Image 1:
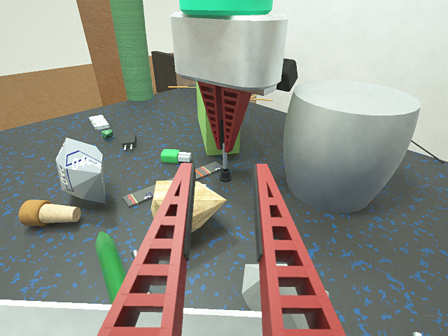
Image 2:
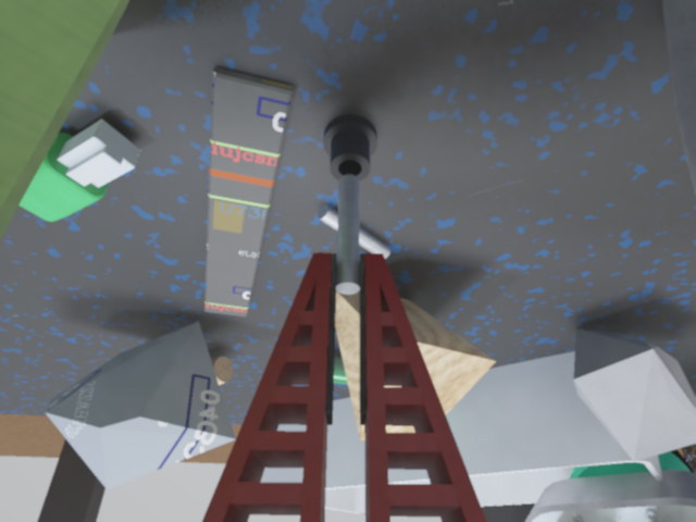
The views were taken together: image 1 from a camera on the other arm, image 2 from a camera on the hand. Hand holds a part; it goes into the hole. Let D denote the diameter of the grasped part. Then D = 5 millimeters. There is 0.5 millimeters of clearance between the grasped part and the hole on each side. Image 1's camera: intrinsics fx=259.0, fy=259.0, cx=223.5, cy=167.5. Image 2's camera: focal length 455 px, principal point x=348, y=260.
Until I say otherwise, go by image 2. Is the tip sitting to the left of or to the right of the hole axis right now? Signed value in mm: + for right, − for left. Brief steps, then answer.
Tip at x=349, y=181, hole at x=350, y=168
Gap along the axis ≈ 3.7 mm
Pushed straight in, it lands at x=349, y=170
Its miss has a component of 0.6 px left
Scale that way ≈ 4.01 px/mm
Offset = 0.6 / 4.01 = 0.1 mm
Final answer: -0.1

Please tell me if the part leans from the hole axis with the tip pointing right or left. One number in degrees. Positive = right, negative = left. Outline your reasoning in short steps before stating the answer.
Tip at x=349, y=181
30 mm back along its center line: x=347, y=288
If it were straight, that would be at x=348, y=286
The difference has a component of 0.2 px left
At about 4.78 px/mm, that's 0.2 / 4.78 = 0.0 mm
Its rear end leans asin(0.0 / 30) = 0° that way
Final answer: 0

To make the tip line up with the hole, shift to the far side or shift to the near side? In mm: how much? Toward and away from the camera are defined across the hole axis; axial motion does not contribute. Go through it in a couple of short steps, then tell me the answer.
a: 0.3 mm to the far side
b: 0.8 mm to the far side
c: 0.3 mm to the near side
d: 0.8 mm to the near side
Image 2: tip at x=349, y=181, hole at x=350, y=168
Image 1: tip at x=225, y=167, hole at x=225, y=170
Let g be the gap along the axis, d the offset away from image 2's camera, and s the offset to the right in image 2
s ≈ -0.2 mm
In image 2 it looks 3.1 mm out along the axis: 0.7 g + 0.71 d = 3.1
In image 1 it looks 2.8 mm out along the axis: 0.84 g - 0.44 d - 0.33 s = 2.8
Solving: g = 3.7 mm, d = 0.8 mm
Final answer: d
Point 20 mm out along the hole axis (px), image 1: x=225, y=154
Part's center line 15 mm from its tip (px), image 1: x=225, y=156
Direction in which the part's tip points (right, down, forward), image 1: [0.01, 0.83, 0.55]
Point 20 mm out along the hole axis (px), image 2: x=349, y=232
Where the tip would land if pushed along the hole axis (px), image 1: x=225, y=170
